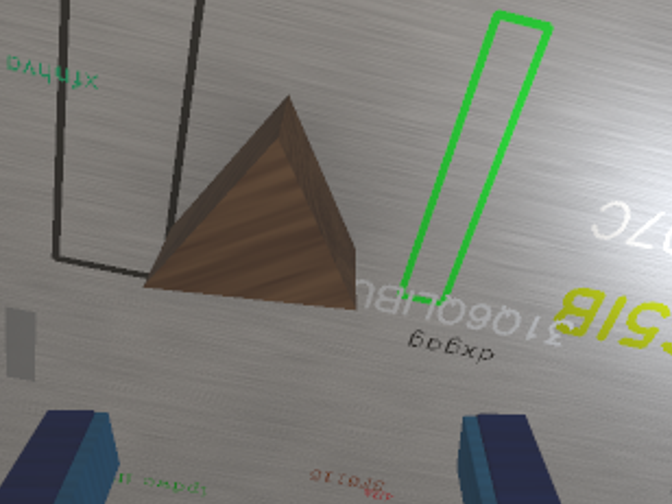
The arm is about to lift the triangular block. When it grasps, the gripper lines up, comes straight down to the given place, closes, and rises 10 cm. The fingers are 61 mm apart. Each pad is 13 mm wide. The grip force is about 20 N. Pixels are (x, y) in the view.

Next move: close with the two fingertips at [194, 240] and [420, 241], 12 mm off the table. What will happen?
A finger hits the triangular block on the way in.
